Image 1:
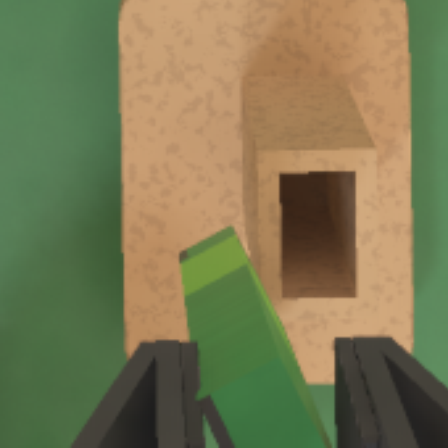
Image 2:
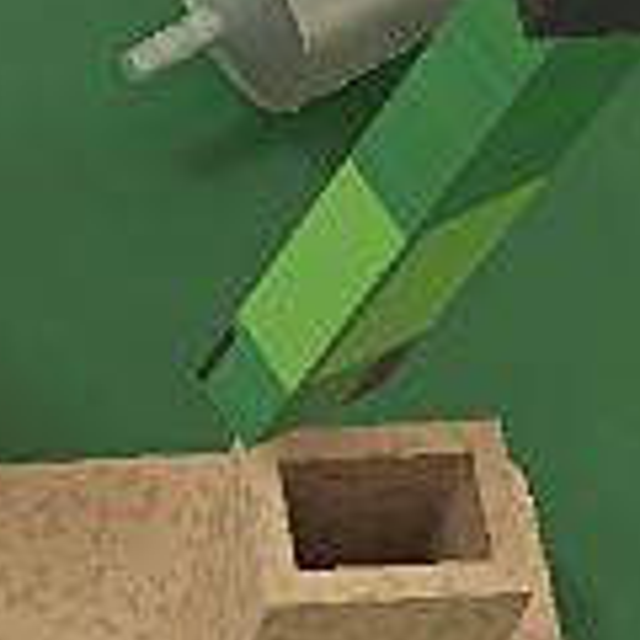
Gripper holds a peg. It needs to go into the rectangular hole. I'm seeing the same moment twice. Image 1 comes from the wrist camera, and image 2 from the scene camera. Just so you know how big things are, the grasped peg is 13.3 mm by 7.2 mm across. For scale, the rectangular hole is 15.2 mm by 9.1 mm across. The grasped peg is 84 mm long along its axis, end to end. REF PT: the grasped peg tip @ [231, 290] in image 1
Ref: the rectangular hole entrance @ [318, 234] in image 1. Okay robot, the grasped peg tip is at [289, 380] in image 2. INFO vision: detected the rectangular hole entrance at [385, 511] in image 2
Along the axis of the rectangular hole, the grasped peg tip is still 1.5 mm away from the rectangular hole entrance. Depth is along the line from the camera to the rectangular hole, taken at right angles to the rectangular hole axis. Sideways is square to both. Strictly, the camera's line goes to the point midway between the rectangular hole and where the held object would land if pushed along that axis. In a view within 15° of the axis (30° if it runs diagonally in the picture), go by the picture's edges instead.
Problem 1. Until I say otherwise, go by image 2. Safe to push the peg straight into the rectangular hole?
Not yet. Tilt the peg's rear end 9.1 degrees to the left and 4.9 degrees toward the viewer, pivoting on its leading end. Twist it 26.1 degrees clockwise, as seen from its rear end. Shift the peg 10.3 mm to the right and 6.5 mm toward the viewer. Then push it straight in.
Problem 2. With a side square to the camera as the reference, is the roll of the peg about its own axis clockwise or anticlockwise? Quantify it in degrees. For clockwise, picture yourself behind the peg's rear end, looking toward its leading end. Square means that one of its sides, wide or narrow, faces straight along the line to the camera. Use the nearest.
clockwise, 23.0 degrees
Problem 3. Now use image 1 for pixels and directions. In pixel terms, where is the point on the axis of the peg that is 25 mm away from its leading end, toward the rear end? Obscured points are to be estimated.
[241, 326]
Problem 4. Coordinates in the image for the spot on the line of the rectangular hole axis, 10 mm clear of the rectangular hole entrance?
[326, 261]
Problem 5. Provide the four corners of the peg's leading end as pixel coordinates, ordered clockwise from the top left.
[178, 252], [232, 224], [284, 327], [230, 356]
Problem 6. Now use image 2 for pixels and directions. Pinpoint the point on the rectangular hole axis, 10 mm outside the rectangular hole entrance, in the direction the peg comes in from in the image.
[409, 453]
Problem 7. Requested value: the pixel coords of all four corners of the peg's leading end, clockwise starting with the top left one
[195, 373], [329, 310], [381, 386], [247, 451]
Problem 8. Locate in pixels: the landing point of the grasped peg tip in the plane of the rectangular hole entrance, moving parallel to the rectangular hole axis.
[285, 388]
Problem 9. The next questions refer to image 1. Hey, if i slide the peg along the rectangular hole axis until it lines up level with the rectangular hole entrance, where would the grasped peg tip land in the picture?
[230, 285]
